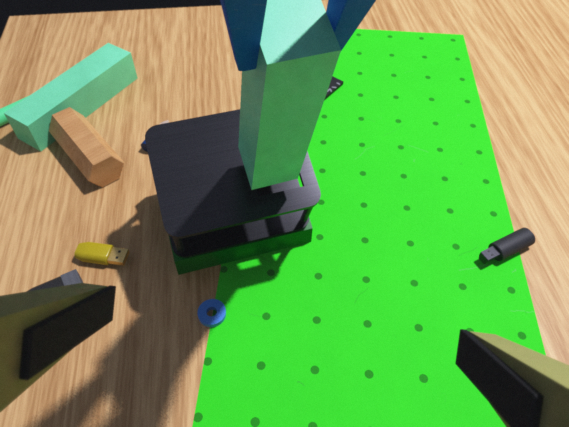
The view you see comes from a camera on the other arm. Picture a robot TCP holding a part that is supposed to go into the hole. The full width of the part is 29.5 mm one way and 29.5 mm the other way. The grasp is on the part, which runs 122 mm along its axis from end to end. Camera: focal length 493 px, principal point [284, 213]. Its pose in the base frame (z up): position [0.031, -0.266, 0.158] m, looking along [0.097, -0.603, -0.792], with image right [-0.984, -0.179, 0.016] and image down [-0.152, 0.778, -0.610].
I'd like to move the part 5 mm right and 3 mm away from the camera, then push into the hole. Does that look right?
Yes. It's already straight, so go ahead.

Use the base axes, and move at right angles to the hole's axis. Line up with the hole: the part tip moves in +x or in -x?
-x

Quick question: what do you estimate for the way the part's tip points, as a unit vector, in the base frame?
[0.15, -0.29, -0.95]

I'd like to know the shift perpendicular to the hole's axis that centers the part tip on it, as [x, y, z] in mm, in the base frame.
[-5.2, -3.2, 0.1]

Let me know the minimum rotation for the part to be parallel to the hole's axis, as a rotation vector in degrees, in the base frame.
[0, 0, 0]

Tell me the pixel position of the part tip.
[267, 162]

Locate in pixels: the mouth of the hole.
[275, 169]

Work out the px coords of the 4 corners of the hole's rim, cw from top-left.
[246, 153], [291, 144], [304, 186], [258, 196]

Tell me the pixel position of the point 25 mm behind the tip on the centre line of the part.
[271, 143]

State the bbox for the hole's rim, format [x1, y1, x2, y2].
[246, 144, 304, 196]

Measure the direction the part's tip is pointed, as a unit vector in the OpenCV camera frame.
[-0.11, 0.33, 0.94]

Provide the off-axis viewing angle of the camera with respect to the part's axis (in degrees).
26

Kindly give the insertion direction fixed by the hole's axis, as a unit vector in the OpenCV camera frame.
[-0.11, 0.33, 0.94]

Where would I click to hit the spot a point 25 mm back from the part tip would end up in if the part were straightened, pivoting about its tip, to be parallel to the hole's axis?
[271, 143]

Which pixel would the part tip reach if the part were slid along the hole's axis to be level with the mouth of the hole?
[266, 172]
